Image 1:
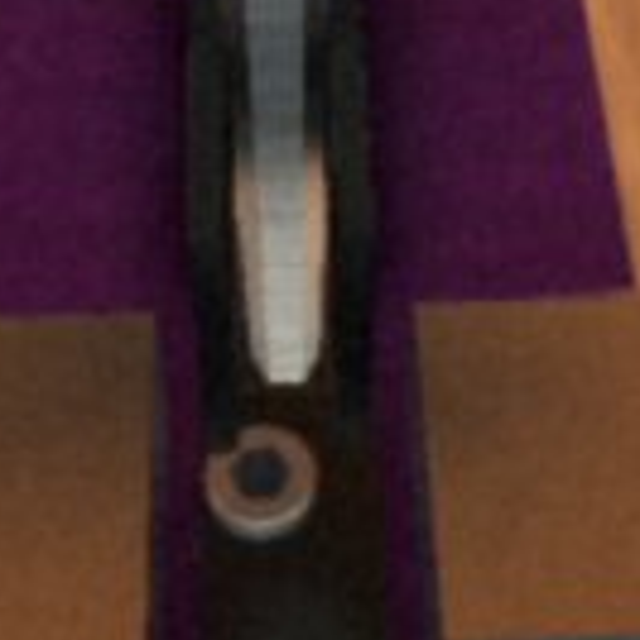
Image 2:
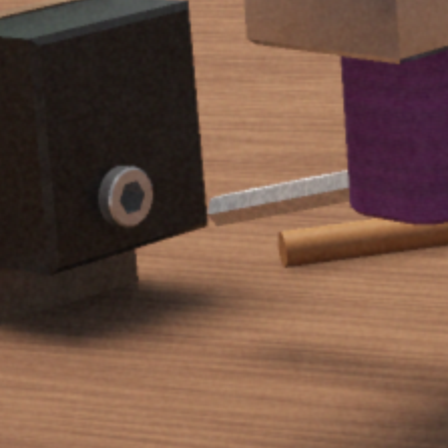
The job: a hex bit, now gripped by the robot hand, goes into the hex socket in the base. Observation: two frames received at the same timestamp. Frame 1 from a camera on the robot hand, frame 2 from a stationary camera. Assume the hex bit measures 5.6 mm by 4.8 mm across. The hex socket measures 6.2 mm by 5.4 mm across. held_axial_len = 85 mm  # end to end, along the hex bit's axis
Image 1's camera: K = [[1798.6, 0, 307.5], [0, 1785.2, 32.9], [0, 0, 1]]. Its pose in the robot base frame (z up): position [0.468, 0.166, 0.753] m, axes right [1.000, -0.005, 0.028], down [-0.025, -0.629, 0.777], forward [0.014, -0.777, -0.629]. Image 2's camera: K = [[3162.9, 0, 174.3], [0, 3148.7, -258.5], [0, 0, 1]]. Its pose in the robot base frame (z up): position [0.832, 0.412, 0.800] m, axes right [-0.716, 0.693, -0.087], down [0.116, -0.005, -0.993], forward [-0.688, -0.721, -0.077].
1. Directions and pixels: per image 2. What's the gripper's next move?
Swing the hex bit's tail end 12.8° toward the bottom of the picture and 4.4° away from the viewer, pivoting on its tip. Shift the hex bit 3 mm away from the viewer. Then push it straight in.
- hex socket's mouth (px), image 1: (260, 473)
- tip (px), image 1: (285, 355)
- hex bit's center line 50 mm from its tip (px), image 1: (278, 132)
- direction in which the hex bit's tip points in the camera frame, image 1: [0.00, 0.43, 0.90]
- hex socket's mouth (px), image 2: (132, 197)
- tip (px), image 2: (217, 211)
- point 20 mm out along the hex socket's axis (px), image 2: (212, 209)
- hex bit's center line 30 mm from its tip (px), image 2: (340, 187)
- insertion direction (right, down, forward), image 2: [-0.69, 0.00, 0.72]
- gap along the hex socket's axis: 24 mm
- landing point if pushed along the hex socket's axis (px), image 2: (120, 196)
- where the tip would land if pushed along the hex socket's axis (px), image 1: (289, 479)
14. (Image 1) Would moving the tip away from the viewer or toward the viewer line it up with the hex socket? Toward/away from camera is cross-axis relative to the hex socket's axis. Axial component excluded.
away
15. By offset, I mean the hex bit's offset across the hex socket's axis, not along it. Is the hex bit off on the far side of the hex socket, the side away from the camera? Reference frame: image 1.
No
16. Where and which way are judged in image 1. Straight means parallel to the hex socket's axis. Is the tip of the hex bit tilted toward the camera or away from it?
away
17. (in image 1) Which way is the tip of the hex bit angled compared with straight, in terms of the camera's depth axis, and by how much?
Away from the camera, 13.5°
